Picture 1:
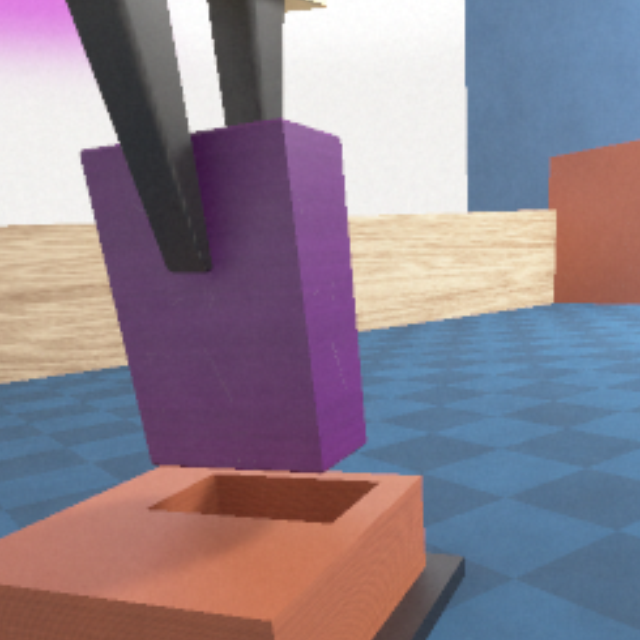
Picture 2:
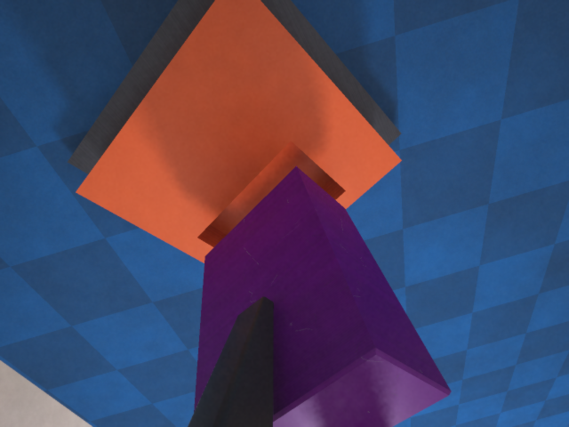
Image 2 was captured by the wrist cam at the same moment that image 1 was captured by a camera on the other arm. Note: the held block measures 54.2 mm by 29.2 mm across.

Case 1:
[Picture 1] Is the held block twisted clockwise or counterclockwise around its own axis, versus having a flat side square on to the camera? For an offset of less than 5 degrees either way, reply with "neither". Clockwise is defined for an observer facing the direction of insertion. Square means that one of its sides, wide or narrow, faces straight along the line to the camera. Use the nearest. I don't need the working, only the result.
Clockwise
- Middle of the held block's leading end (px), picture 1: (261, 455)
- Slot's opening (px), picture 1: (265, 495)
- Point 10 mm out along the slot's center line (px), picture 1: (260, 462)
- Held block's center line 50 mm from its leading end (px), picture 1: (231, 263)
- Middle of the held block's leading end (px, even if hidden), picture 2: (273, 231)
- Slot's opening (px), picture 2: (270, 214)
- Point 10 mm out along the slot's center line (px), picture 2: (273, 227)
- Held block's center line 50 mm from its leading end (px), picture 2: (296, 334)
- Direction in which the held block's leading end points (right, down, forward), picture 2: [-0.14, -0.55, 0.82]
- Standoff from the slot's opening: 12.0 mm
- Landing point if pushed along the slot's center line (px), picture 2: (270, 215)
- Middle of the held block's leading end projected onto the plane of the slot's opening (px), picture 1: (267, 495)

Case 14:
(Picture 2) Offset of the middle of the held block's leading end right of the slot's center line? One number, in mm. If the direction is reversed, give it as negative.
-0.3
